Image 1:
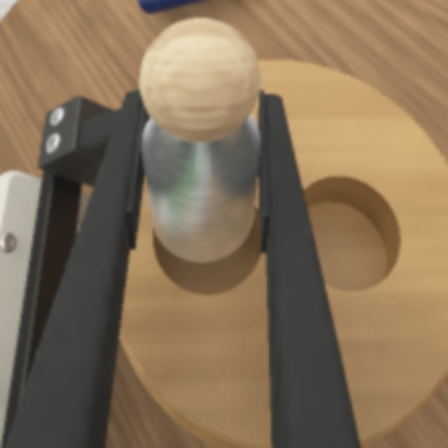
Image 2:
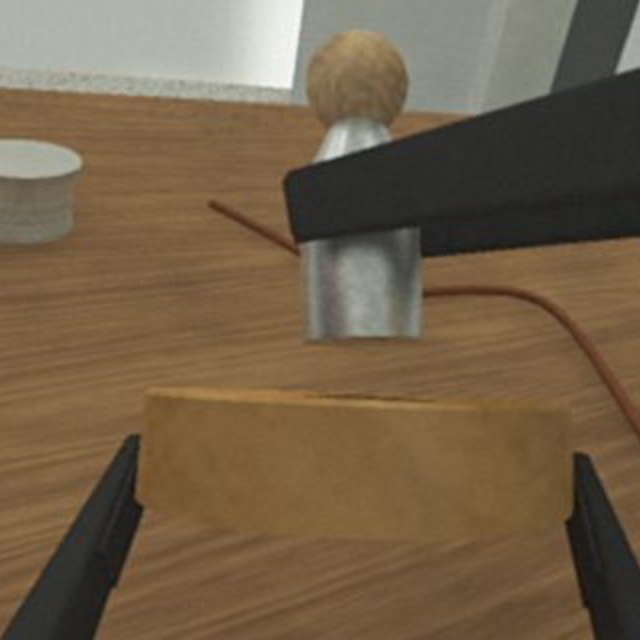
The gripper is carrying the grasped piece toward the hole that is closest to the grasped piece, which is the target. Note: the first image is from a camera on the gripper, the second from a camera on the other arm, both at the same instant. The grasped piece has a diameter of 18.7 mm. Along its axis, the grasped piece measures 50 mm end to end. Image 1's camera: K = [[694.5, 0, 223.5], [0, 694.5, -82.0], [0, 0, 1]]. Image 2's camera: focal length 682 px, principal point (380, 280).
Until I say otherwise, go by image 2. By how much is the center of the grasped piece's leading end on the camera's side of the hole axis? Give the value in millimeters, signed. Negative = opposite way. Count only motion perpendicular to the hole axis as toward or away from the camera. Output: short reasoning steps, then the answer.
Image 2: leading end at (362, 343), hole at (369, 398)
Image 1: leading end at (202, 209), hole at (208, 233)
Let g be the gap along the axis, d the offset away from image 2's camera, and s the offset to the right in image 2
s ≈ -1.5 mm
In image 2 it looks 8.3 mm out along the axis: 1.0 g + 0.02 d = 8.3
In image 1 it looks -1.0 mm across the axis (right is positive): 1.0 d + 0.03 s = -1.0
Solving: g = 8.3 mm, d = -1.0 mm
=> +1.0
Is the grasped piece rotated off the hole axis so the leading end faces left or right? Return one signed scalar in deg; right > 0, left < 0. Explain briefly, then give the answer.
Leading end at (362, 343)
50 mm back along its center line: (356, 38)
If it were straight, that would be at (376, 39)
The difference has a component of 20.0 px left
At about 6.08 px/mm, that's 20.0 / 6.08 = 3.3 mm
Its tail end leans asin(3.3 / 50) = 4° that way, so its leading end points right
=> +4
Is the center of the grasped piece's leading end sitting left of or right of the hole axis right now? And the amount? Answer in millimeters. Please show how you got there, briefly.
Leading end at (362, 343), hole at (369, 398)
Gap along the axis ≈ 8.3 mm
Pushed straight in, it lands at (360, 398)
Its miss has a component of 9.8 px left
Scale that way ≈ 6.56 px/mm
Offset = 9.8 / 6.56 = 1.5 mm
=> Left, 1.5 mm
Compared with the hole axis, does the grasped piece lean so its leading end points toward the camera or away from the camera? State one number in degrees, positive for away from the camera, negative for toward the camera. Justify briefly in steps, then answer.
If it were straight, the grasped piece would be seen about 93° from end-on
It's seen about 93° from end-on
Its tail end leans 93 - 93 = 0°
=> 0
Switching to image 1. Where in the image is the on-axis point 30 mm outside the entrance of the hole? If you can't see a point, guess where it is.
(208, 168)
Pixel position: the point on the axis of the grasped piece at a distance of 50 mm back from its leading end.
(199, 44)
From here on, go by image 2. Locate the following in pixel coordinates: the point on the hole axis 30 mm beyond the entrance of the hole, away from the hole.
(378, 208)
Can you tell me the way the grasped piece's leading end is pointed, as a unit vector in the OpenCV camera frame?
[0.03, 0.99, -0.15]
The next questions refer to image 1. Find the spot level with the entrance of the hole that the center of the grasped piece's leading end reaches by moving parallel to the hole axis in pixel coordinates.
(202, 225)
